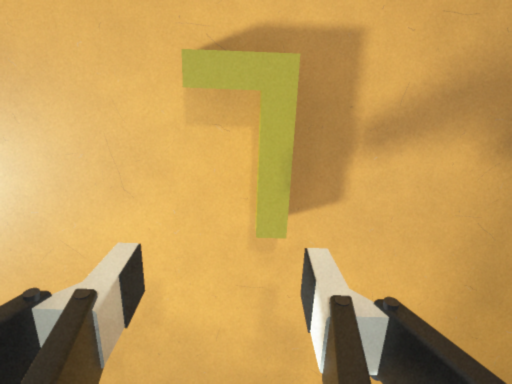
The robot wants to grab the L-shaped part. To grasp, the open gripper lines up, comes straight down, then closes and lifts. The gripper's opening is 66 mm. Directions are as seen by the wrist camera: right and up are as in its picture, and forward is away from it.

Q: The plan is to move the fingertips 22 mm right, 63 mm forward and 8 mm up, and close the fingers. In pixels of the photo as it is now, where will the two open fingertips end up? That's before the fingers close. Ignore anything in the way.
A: (215, 230) and (325, 233)

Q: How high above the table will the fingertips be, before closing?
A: 25 mm

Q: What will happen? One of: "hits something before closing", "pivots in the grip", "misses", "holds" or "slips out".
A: holds

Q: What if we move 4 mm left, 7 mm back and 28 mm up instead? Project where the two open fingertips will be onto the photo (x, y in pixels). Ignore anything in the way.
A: (127, 200) and (294, 205)

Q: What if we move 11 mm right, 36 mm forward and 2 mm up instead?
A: (187, 248) and (314, 251)

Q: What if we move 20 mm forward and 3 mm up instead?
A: (157, 251) and (297, 255)

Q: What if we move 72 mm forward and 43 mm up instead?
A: (180, 173) and (287, 177)

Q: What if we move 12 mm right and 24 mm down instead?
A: (171, 325) and (329, 329)

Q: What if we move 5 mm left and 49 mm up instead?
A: (131, 149) and (290, 154)

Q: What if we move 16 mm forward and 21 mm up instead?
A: (154, 214) and (297, 218)
